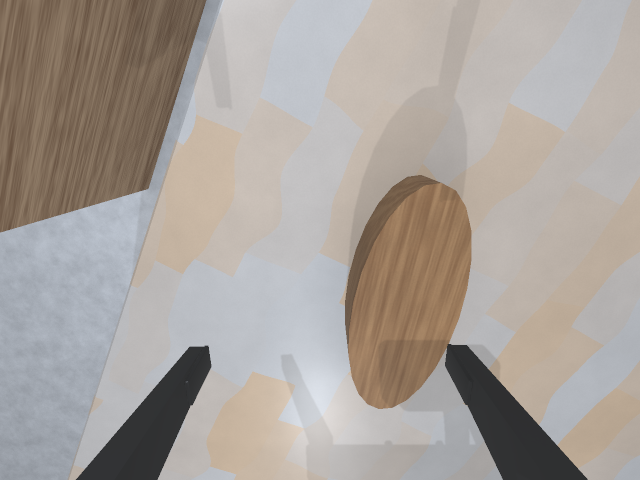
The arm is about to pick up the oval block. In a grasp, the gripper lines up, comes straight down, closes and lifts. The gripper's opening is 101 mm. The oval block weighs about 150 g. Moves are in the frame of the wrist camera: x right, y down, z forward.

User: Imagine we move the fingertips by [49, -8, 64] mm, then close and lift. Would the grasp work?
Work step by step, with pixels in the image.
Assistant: Open fingertips: [323, 305] and [483, 304]
Their height above the table: 17 mm
Way in: clear.
The fingers overlap it by 19 mm from their tips.
Width at the pads: 62 mm
Once gripped, the pads press on it about 5° from head-on.
Weight: about 150 g
Center of mass: [399, 295], 7 mm horizontally from the middle of where it's gripped
The pads can hold that.
Answer: Yes
